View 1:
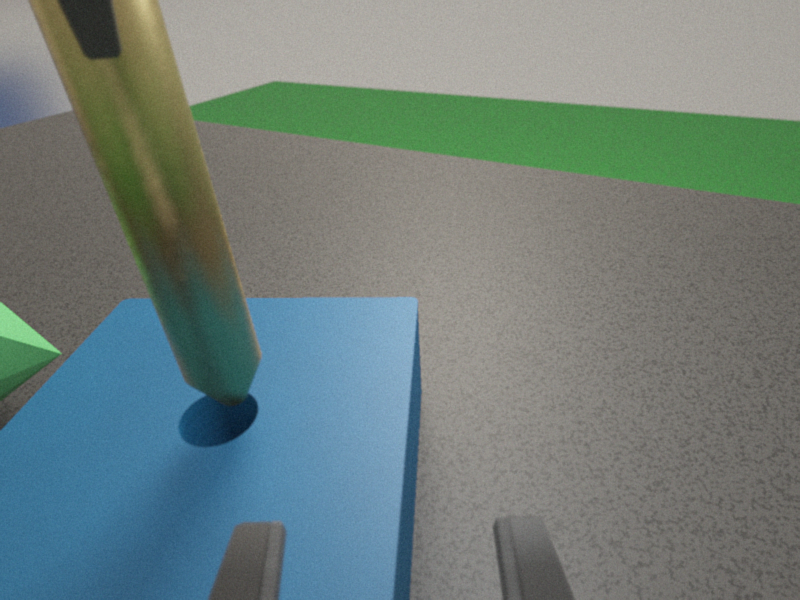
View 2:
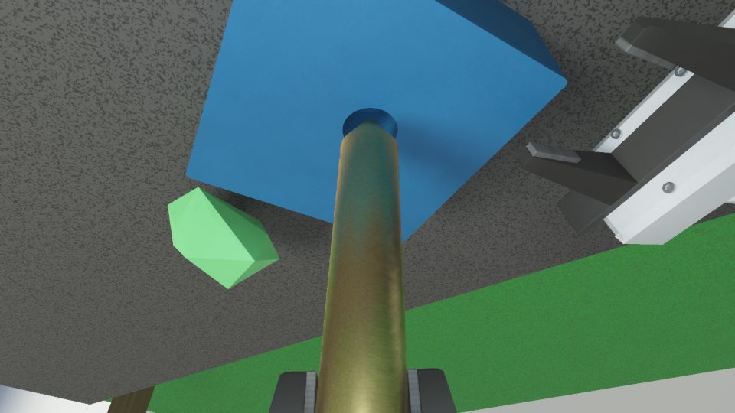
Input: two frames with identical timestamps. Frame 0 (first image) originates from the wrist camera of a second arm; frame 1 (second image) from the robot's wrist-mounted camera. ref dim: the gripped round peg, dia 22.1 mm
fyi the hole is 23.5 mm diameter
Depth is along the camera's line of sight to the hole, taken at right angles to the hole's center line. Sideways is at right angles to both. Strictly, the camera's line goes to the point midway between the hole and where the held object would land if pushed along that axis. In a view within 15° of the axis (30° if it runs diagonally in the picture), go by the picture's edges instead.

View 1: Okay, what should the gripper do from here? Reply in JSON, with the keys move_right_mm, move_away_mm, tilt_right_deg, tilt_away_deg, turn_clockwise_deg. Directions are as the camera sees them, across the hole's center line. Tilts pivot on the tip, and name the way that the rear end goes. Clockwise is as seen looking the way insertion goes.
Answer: {"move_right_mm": -5.8, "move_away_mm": 0.2, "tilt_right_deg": 1, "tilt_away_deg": -2, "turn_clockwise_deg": 0}
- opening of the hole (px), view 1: [218, 416]
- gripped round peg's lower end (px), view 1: [234, 397]
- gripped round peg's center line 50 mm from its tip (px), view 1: [182, 248]
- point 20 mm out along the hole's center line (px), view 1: [201, 365]
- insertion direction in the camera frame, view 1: [0.06, 0.83, 0.55]
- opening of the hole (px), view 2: [370, 130]
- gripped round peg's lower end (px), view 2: [369, 127]
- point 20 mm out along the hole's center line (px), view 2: [370, 163]
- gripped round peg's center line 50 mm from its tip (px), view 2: [367, 226]
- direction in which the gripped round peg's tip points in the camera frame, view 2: [0.02, -0.76, 0.64]
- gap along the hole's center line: 5.1 mm
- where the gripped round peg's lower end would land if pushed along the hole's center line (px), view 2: [369, 119]
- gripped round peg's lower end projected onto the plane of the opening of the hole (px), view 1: [238, 409]

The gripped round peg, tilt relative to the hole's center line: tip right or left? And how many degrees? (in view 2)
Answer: right, 1°
